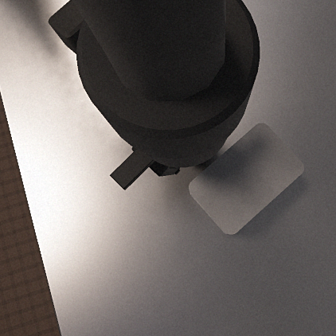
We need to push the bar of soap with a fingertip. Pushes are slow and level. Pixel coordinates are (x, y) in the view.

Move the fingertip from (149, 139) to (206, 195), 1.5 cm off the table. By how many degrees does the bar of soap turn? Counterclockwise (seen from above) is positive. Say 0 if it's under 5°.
25
